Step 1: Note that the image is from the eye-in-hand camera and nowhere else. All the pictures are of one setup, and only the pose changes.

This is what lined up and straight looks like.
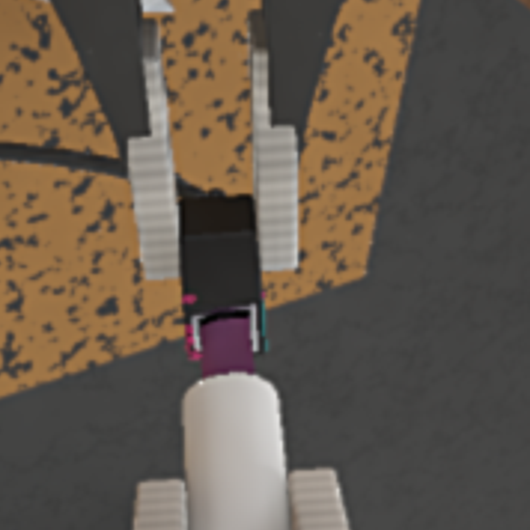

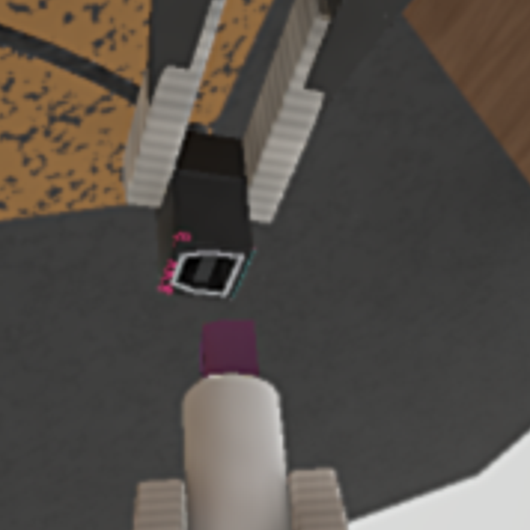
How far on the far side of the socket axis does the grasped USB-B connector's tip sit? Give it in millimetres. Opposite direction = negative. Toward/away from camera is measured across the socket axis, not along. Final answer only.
+2
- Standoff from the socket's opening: 10 mm

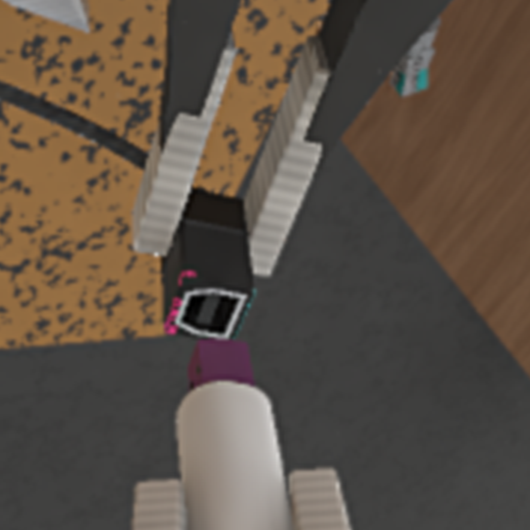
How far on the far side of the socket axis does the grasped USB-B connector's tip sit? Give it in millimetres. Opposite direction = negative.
-1
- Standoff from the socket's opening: 11 mm

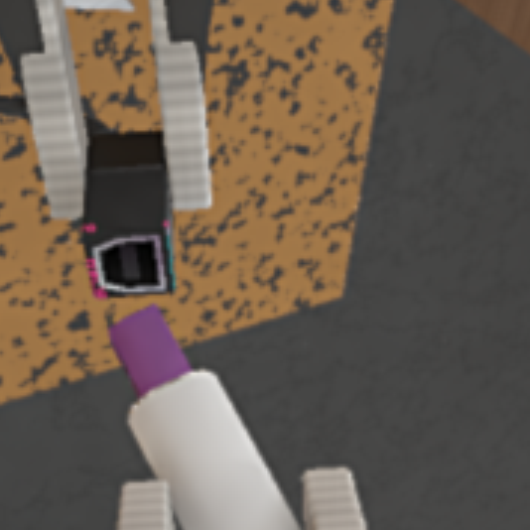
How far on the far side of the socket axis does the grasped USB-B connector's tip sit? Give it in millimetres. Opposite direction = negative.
+4
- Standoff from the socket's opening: 8 mm

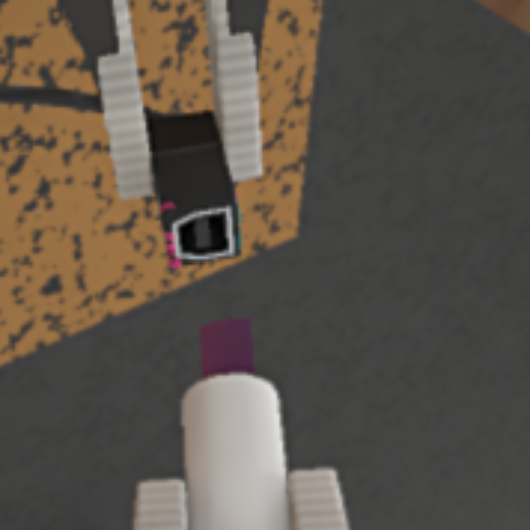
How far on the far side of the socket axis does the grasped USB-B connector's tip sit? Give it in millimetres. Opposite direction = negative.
+2
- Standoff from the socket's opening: 20 mm

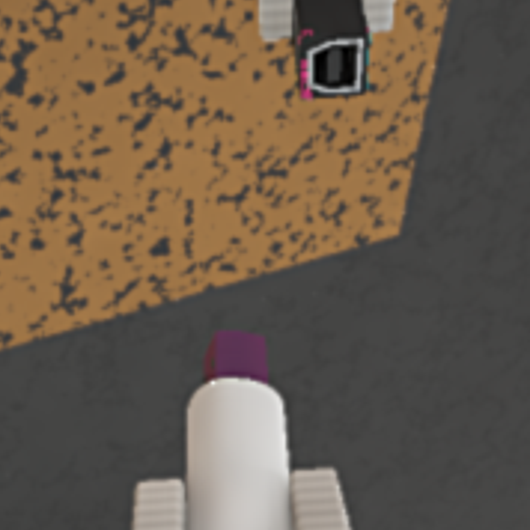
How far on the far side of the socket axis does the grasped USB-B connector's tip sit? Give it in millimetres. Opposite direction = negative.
+10
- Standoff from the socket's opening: 55 mm

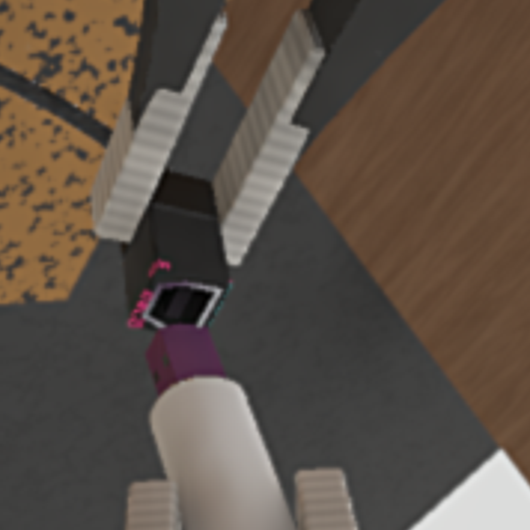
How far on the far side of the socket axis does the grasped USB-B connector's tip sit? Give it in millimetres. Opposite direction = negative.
+3
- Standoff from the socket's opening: 4 mm

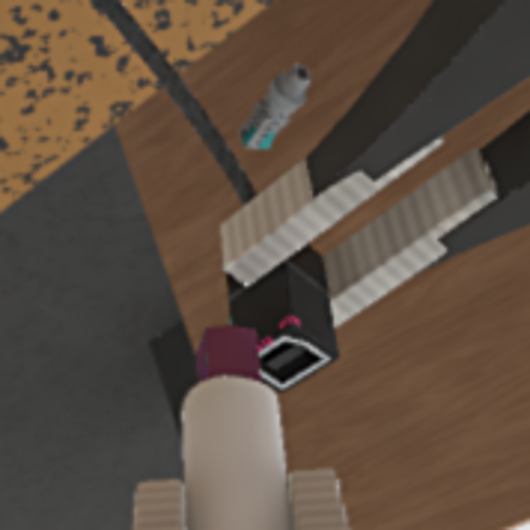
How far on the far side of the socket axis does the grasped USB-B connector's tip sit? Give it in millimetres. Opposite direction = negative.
-8
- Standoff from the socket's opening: 2 mm
